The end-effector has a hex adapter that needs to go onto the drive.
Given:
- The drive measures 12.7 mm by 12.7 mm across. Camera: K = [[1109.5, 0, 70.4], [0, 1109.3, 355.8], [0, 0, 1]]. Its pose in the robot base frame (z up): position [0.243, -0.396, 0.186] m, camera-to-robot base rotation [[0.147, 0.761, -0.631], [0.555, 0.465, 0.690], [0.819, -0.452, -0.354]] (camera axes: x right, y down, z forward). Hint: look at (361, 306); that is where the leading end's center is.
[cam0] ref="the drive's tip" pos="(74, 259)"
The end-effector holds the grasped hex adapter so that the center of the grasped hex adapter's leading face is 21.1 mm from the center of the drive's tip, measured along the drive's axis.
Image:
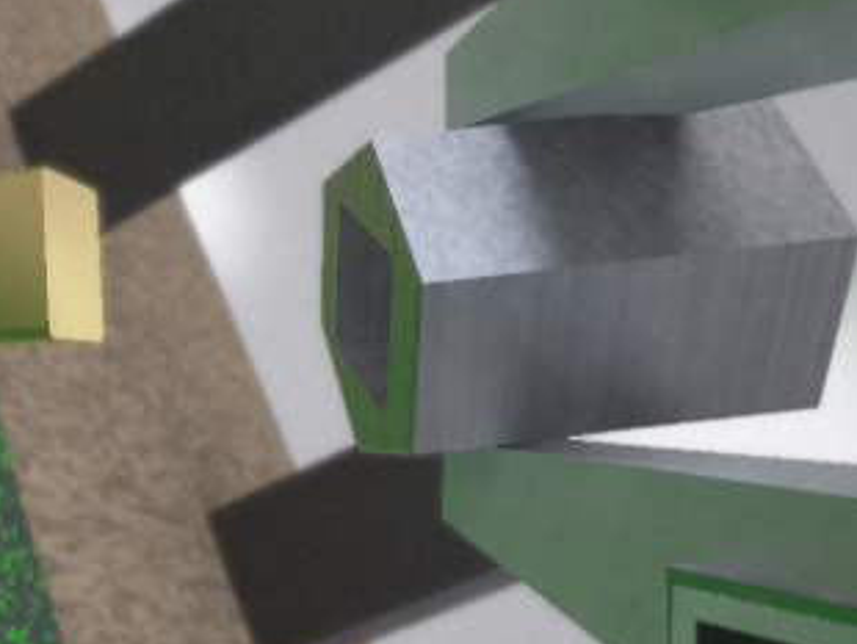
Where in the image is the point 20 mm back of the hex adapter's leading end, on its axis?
(612, 278)
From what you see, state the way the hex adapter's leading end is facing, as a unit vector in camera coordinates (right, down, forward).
[-0.99, 0.11, -0.03]
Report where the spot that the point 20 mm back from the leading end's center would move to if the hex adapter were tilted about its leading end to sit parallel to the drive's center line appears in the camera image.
(647, 286)
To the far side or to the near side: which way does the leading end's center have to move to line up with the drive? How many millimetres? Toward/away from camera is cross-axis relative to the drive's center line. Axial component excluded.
near side, 6 mm
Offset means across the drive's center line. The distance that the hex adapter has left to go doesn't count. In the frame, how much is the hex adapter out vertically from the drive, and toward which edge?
5 mm, toward the bottom edge
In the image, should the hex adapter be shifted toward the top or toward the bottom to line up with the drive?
Toward the top
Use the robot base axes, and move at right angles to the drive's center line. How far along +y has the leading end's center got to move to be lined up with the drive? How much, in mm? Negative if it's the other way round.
-8
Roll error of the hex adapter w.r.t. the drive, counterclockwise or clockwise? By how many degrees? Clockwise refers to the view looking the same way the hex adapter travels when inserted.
counterclockwise, 29°
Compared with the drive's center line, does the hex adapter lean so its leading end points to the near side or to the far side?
near side
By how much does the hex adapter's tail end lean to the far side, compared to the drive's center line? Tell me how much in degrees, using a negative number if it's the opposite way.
22
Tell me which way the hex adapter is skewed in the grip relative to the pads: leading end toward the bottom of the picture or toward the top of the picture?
down
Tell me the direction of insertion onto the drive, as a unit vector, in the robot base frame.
[-0.31, -0.26, -0.91]
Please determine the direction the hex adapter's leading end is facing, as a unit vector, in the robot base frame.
[-0.04, -0.52, -0.85]
